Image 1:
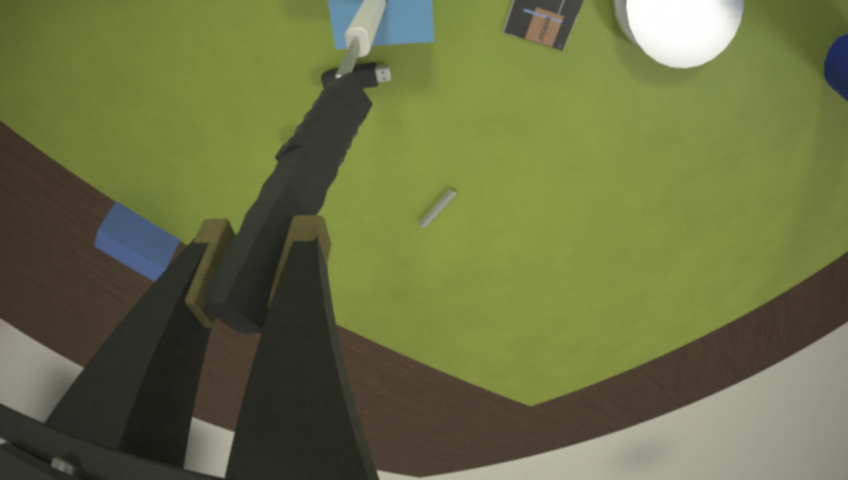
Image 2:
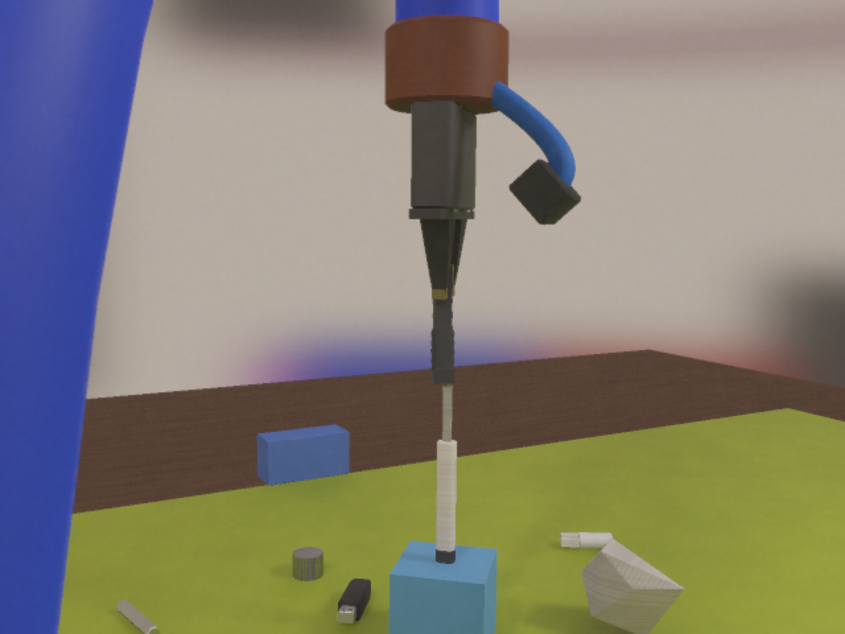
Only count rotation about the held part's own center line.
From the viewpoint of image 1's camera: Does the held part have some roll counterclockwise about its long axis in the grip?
yes
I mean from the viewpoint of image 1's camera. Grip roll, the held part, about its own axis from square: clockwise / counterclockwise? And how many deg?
counterclockwise, 27°
